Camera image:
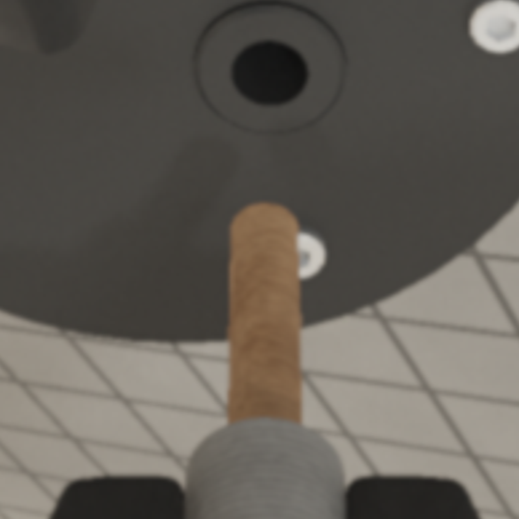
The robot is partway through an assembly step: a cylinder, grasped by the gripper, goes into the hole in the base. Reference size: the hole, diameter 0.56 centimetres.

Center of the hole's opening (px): (269, 73)
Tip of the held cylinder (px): (264, 230)
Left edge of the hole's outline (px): (231, 70)
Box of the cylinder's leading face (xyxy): [231, 203, 298, 257]
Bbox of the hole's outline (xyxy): [231, 40, 308, 106]
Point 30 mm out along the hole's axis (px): (251, 336)
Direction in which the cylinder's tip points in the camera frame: [0.00, -0.55, 0.84]
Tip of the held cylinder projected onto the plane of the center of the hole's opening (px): (274, 86)
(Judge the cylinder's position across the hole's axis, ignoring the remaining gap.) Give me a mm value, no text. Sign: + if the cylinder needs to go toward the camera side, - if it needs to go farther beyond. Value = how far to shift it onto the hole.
1
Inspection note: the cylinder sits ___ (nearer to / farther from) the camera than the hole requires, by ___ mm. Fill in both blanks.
Farther from, 1 mm
